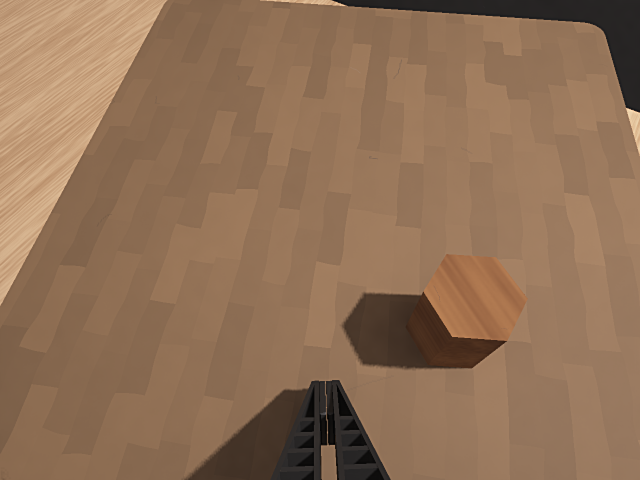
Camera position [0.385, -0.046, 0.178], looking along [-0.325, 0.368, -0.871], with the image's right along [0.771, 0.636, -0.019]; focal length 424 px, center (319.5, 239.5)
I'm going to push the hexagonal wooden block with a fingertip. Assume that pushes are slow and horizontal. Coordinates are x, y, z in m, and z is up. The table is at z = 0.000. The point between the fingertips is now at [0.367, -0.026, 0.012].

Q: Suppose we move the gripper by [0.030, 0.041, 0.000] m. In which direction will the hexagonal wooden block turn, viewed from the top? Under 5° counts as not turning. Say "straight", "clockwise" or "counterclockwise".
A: counterclockwise

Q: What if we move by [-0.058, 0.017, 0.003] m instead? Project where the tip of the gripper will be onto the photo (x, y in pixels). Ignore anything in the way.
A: [246, 271]
